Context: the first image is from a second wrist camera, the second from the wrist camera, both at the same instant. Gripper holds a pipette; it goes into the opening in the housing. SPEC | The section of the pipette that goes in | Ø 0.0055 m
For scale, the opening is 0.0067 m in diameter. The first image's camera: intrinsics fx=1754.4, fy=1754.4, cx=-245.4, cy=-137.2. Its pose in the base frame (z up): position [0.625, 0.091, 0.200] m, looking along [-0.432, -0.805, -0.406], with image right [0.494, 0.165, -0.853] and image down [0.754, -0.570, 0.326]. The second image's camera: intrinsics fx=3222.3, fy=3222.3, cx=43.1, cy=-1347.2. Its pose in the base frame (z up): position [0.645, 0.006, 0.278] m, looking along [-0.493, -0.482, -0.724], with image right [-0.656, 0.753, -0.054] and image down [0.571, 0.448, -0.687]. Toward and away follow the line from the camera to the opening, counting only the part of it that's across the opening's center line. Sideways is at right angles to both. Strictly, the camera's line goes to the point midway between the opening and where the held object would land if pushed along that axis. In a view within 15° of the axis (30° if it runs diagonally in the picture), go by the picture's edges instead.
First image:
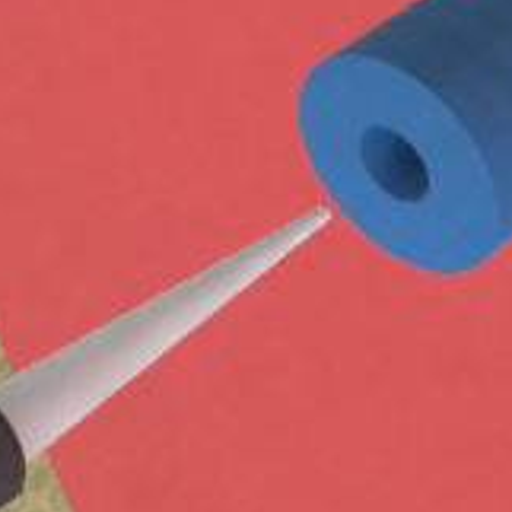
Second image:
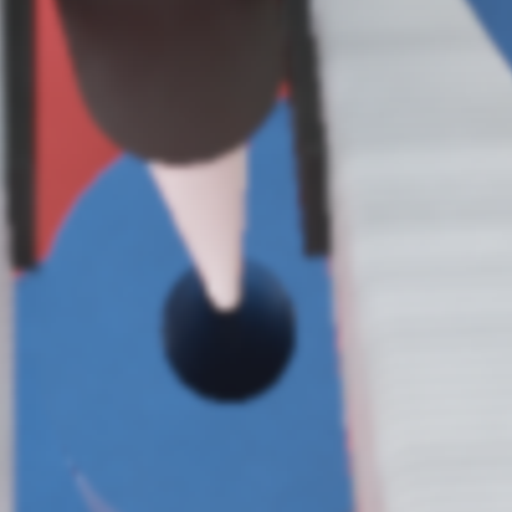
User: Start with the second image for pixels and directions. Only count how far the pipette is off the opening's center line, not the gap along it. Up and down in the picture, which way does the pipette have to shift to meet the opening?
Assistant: Up
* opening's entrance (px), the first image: (393, 164)
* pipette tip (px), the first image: (325, 212)
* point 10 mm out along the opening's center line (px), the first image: (305, 224)
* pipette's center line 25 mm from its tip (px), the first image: (82, 374)
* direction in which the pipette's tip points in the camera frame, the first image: [0.82, -0.37, 0.43]
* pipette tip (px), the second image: (226, 294)
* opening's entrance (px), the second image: (228, 328)
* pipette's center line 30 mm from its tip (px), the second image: (185, 88)
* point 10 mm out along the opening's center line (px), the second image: (212, 270)
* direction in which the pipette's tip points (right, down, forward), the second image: [0.10, 0.65, 0.75]
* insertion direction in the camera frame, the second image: [0.12, 0.66, 0.75]
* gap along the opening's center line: 8.4 mm
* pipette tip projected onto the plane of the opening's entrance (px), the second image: (239, 342)
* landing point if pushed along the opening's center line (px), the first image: (398, 161)
